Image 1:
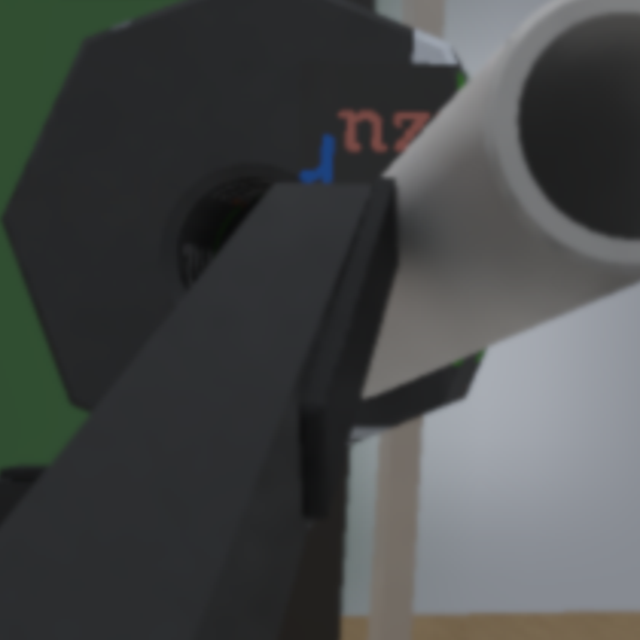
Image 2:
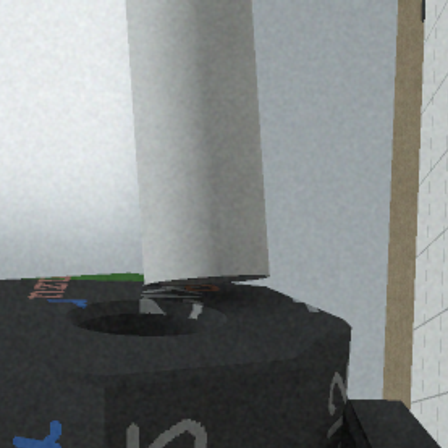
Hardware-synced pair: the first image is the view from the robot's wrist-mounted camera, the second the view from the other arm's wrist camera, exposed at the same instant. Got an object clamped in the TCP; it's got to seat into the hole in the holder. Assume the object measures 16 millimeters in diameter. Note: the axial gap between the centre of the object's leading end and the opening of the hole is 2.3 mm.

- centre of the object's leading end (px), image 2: [207, 281]
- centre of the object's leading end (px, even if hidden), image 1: [351, 323]
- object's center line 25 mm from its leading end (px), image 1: [385, 298]
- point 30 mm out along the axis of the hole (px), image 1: [192, 239]
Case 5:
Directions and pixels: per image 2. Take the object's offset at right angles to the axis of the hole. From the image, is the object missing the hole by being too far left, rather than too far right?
No
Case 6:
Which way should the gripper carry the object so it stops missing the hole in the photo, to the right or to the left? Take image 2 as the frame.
It should carry it to the left.
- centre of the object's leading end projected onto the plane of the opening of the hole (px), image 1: [353, 323]
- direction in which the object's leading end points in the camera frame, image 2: [0.07, 1.00, 0.03]
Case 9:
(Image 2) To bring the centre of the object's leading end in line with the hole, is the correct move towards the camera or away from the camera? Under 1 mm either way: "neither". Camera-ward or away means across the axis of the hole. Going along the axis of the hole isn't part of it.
towards
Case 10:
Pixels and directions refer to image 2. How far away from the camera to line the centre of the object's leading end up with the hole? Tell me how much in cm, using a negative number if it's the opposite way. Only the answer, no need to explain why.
-1.13
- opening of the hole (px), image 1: [250, 252]
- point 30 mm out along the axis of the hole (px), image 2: [150, 53]
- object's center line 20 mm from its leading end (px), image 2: [196, 123]
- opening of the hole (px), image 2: [146, 316]
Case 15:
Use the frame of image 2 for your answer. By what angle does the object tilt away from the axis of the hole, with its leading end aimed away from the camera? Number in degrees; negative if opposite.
-15
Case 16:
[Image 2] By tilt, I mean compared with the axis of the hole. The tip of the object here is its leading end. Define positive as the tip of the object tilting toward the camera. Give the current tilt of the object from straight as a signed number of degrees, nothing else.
15
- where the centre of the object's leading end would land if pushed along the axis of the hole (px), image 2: [206, 298]
